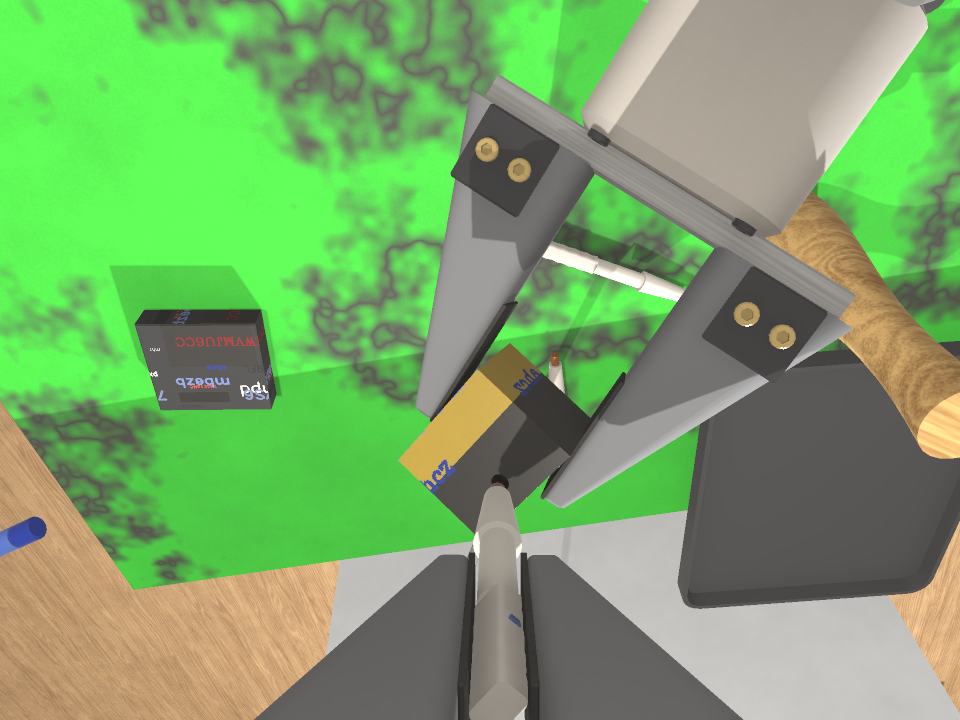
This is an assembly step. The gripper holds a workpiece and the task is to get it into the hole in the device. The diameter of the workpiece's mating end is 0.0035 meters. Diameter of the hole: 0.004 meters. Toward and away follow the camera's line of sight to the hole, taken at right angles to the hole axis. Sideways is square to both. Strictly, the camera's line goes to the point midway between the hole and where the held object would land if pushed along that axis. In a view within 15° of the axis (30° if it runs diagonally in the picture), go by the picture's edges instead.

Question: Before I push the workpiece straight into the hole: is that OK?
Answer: No. Swing the workpiece's back end 12 degrees to the left and 18 degrees away from the viewer, pivoting on its leading end. Shift the workpiece 0.5 mm to the left and 2.1 mm away from the viewer. Then push it straight in.
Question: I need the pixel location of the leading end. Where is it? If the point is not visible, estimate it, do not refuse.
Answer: [497, 490]
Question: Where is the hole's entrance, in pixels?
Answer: [499, 482]
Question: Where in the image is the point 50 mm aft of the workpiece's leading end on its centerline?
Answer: [497, 614]
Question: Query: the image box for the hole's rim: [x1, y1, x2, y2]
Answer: [491, 474, 508, 491]
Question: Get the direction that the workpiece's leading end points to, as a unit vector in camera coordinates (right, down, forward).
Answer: [0.03, -0.17, 0.98]
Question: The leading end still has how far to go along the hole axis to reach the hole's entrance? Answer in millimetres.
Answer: 6.0 mm
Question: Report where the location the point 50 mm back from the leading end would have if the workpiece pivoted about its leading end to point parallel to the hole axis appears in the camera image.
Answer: [381, 641]
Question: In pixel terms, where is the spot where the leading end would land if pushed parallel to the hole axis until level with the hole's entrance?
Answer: [506, 477]
